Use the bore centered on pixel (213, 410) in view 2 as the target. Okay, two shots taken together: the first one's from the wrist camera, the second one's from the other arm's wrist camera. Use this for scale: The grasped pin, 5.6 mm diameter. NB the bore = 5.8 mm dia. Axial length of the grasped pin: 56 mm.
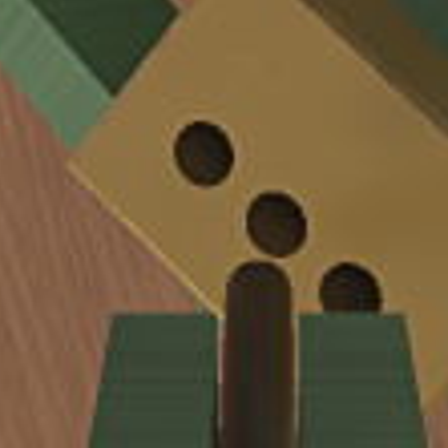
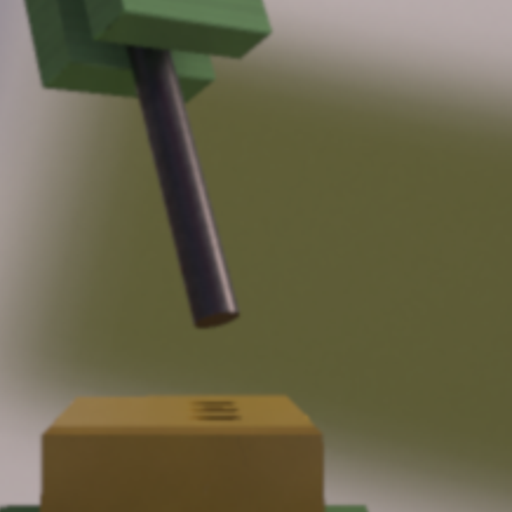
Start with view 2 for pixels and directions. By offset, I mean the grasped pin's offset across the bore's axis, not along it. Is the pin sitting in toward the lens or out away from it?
out

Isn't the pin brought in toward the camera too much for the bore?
No

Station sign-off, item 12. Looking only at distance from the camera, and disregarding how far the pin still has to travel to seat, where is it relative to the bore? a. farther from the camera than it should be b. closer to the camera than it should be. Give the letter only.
a

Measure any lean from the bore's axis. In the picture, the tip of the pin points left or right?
right

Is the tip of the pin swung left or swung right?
It's swung right.

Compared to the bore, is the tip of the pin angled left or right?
Right.

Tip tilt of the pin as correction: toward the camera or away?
As correction, the tip should be tilted 17° away from the camera.
